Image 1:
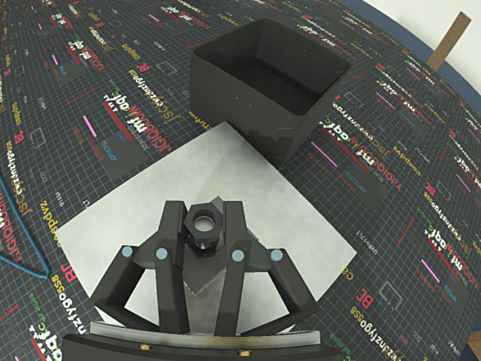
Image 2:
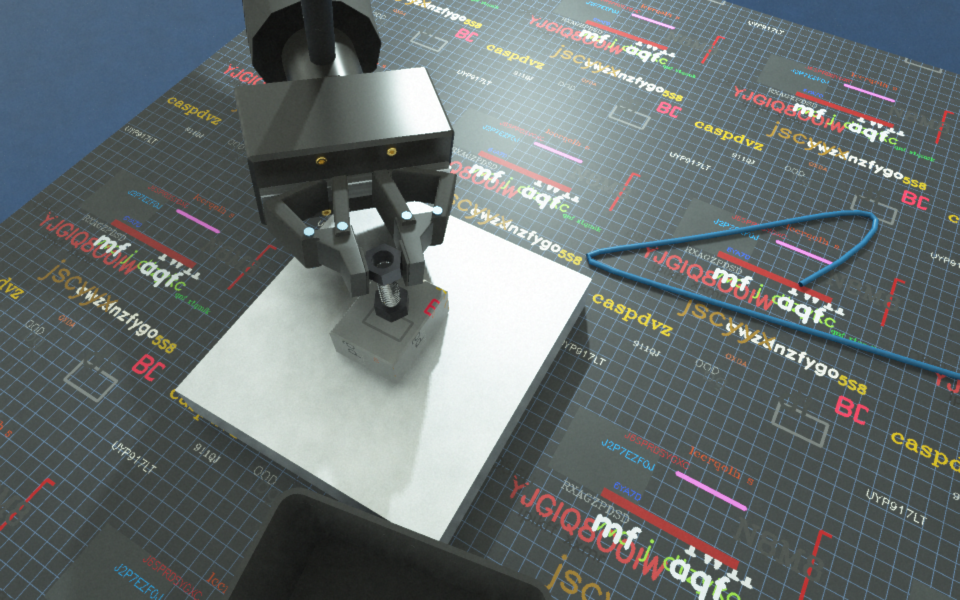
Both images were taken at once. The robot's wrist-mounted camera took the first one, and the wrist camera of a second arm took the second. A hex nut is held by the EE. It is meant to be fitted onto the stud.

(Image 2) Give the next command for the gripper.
It's lined up and straight, so push it straight on.
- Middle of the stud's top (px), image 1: (204, 226)
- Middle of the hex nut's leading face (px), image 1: (204, 226)
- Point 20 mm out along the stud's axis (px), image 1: (204, 210)
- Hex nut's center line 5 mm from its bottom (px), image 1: (204, 222)
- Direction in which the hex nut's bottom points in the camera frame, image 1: [-0.13, 0.47, 0.87]
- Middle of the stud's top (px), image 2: (385, 270)
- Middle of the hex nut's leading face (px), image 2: (385, 270)
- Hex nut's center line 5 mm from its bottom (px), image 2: (383, 263)
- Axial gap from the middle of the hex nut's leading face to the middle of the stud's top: 0 mm
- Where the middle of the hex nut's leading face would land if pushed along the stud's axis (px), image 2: (385, 270)
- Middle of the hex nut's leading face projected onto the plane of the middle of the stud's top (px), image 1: (204, 226)
